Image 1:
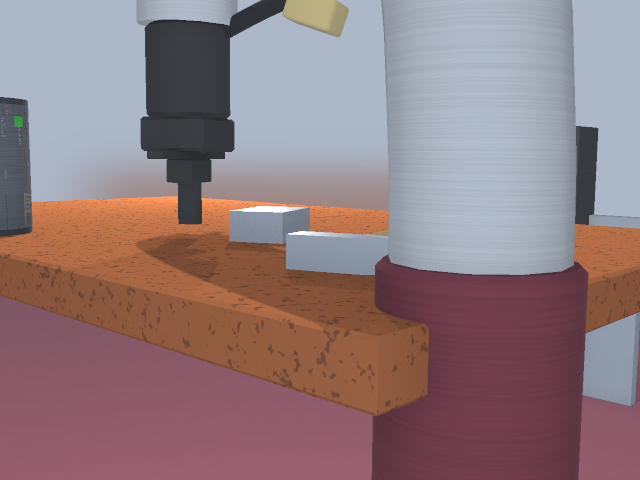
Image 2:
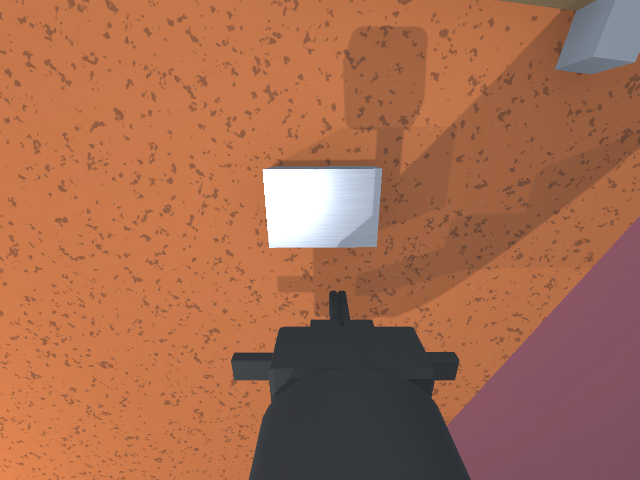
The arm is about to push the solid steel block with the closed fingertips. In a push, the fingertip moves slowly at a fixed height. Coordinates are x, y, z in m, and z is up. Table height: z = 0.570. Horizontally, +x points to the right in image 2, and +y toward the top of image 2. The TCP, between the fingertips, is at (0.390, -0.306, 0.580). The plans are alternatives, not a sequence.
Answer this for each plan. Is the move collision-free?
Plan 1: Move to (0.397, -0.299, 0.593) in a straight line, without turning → Yes.
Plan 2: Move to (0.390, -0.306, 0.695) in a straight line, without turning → Yes.
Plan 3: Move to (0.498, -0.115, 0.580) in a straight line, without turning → No.
